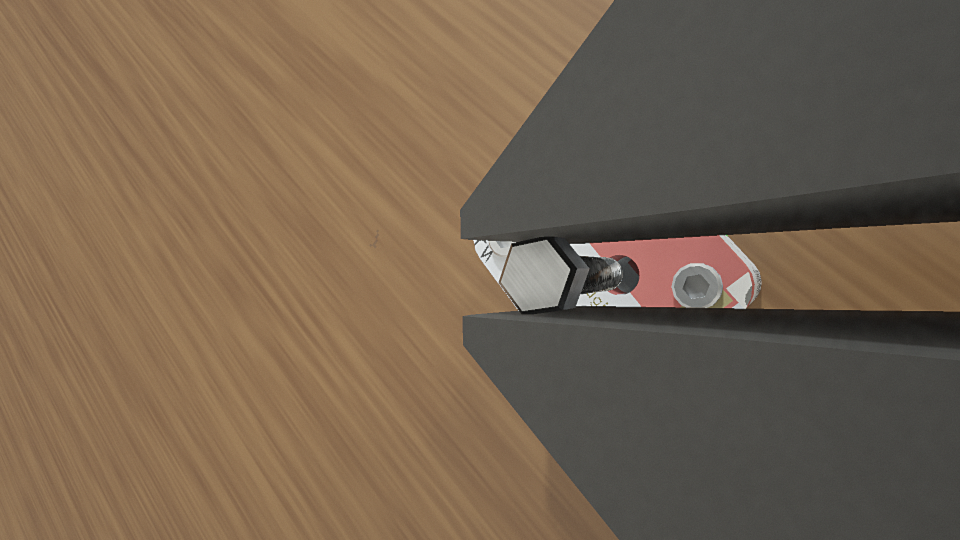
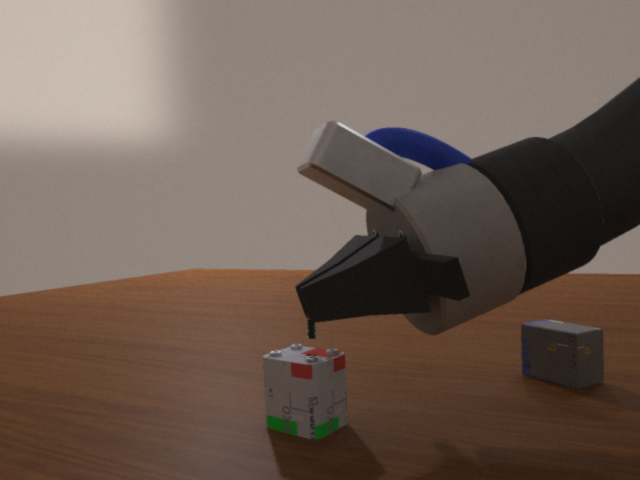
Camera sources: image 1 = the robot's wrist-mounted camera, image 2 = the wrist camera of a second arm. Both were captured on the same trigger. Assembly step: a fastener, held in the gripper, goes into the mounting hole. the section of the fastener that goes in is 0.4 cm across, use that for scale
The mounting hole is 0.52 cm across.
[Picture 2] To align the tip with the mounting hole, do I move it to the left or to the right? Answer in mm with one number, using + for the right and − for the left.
-0.5
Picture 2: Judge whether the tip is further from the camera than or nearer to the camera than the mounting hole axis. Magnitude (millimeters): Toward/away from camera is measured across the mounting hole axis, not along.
further, 0.3 mm
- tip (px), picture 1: (606, 274)
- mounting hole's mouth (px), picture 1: (619, 275)
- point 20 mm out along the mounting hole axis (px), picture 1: (565, 276)
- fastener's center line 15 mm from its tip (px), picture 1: (561, 275)
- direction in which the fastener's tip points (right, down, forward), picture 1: [0.48, 0.00, 0.88]
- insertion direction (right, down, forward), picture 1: [0.48, 0.00, 0.88]
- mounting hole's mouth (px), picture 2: (311, 354)
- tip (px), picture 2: (311, 338)
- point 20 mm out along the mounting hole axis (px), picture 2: (309, 311)
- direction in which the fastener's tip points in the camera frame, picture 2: [0.04, 1.00, 0.04]
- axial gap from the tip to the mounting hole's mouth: 7.6 mm
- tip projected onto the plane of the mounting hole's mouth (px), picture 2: (312, 354)
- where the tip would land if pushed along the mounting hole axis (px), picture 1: (623, 273)
